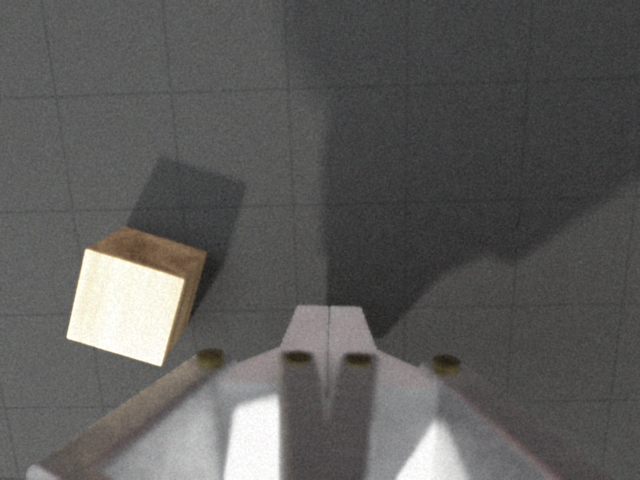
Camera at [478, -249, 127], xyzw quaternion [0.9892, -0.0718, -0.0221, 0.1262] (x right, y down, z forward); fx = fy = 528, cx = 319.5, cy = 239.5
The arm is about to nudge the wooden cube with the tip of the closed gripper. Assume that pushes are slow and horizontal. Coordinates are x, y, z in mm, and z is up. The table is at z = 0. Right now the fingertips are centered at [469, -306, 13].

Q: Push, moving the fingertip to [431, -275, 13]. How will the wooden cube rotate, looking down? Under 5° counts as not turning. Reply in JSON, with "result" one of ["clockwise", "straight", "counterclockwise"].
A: {"result": "counterclockwise"}

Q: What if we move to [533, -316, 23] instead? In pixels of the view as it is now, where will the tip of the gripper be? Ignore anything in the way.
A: [628, 382]

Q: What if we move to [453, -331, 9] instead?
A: [280, 441]
